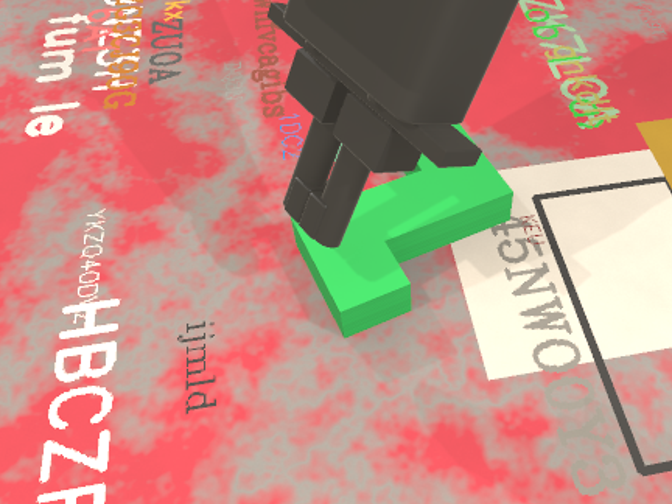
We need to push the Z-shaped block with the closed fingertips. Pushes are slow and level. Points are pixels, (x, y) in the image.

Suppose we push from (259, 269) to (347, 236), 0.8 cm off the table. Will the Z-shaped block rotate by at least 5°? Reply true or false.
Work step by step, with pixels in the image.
In the image, it goes mostly right.
The center of mass is at (404, 218).
The push's line passes through the center of mass.
Pushing right, through the center of mass, slides it with almost no turn.
Answer: false
